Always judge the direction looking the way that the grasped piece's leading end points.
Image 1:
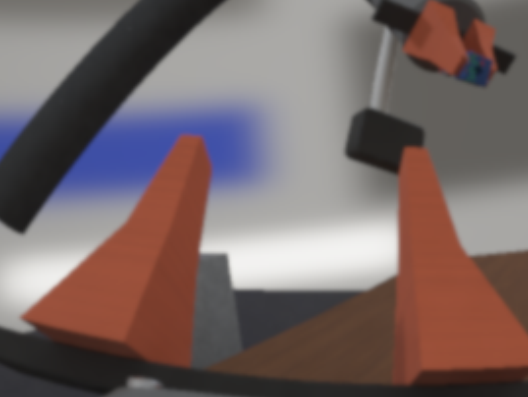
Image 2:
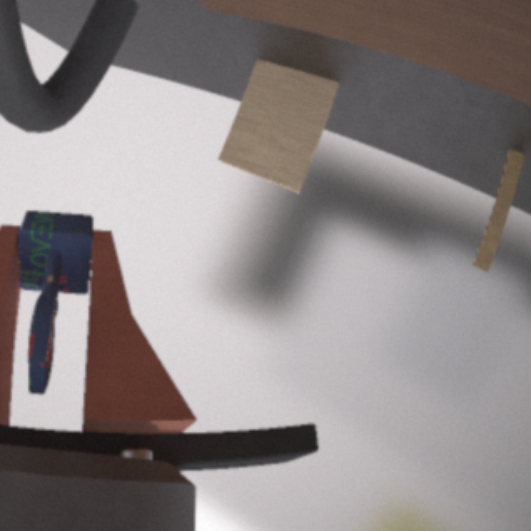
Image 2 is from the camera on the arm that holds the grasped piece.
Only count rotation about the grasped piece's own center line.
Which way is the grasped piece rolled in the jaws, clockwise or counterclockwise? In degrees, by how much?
Clockwise, 1.7 degrees
